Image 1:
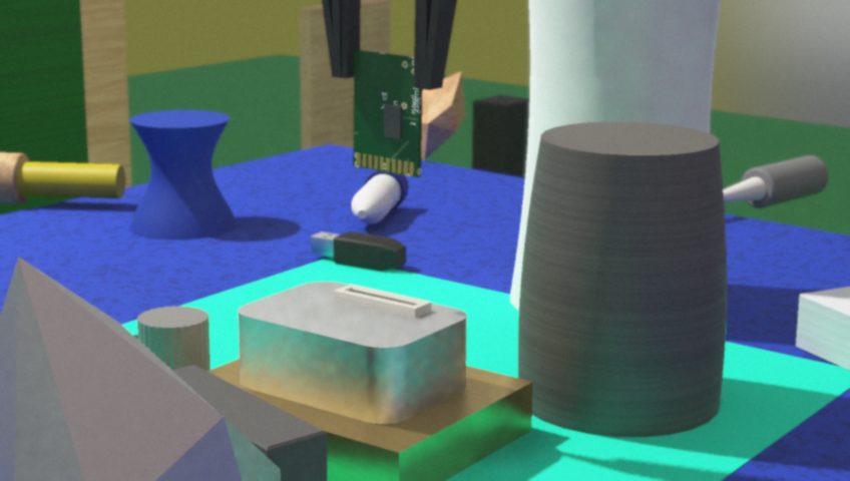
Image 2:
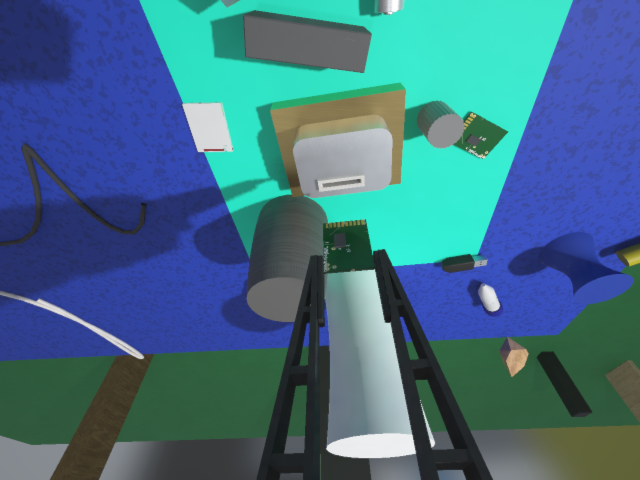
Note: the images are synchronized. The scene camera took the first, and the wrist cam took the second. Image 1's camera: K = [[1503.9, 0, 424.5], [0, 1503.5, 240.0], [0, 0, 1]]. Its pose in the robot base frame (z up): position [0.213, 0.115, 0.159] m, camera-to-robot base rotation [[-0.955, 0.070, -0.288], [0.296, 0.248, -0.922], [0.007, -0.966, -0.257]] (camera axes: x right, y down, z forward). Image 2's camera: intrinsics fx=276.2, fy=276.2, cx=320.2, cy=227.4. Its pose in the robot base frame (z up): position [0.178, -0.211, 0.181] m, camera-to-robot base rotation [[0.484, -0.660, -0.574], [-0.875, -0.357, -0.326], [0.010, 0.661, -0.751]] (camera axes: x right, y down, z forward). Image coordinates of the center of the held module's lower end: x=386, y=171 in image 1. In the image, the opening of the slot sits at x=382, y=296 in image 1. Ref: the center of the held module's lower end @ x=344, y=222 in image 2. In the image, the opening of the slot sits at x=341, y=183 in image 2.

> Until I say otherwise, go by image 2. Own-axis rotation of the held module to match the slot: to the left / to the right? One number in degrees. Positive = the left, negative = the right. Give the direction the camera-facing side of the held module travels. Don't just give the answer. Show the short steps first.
Across its leading end, its midline runs from x=323, y=224 to x=365, y=220
Matched to the slot, that would run from x=323, y=224 to x=365, y=219
So it's rolled about 1° to the right
Final answer: 1
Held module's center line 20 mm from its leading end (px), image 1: x=387, y=98
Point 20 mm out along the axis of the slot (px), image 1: x=382, y=225
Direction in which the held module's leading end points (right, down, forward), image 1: [-0.02, 0.97, 0.26]
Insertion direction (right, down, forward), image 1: [-0.01, 0.97, 0.26]
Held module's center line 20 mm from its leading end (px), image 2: x=347, y=250
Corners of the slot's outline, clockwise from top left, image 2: x=322, y=184, x=360, y=179, x=360, y=183, x=322, y=188
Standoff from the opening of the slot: 35.0 mm
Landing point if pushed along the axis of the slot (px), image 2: x=340, y=185
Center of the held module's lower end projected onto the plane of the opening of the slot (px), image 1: x=386, y=295
